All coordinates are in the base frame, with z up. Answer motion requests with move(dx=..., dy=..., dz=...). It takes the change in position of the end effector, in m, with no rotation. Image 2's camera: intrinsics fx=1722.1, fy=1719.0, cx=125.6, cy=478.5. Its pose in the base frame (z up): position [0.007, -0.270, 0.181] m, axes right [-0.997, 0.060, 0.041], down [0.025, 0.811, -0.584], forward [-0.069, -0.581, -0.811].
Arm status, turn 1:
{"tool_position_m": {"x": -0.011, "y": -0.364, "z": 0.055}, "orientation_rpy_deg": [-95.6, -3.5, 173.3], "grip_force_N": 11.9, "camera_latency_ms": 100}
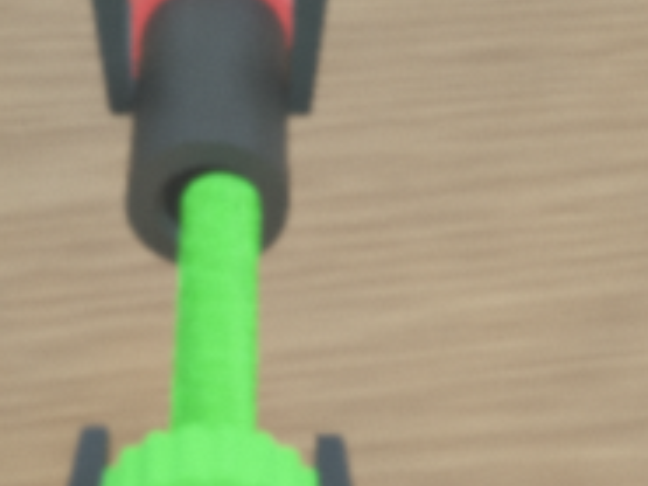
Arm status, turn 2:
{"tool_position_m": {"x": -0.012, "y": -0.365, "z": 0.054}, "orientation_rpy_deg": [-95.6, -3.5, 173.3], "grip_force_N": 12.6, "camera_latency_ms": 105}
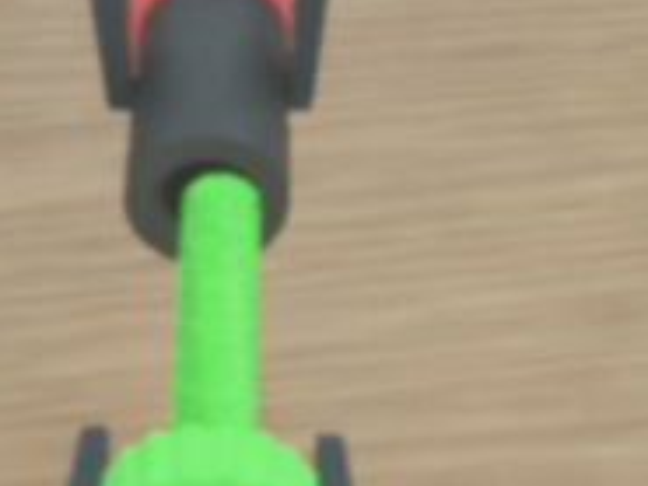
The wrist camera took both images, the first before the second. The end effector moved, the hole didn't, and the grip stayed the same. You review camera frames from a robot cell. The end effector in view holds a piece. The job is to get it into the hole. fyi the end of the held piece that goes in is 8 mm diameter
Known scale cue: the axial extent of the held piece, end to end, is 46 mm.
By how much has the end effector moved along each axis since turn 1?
{"x": -0.001, "y": -0.001, "z": -0.001}
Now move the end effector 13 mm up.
move(dx=0.000, dy=0.000, dz=0.013)
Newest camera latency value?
105 ms
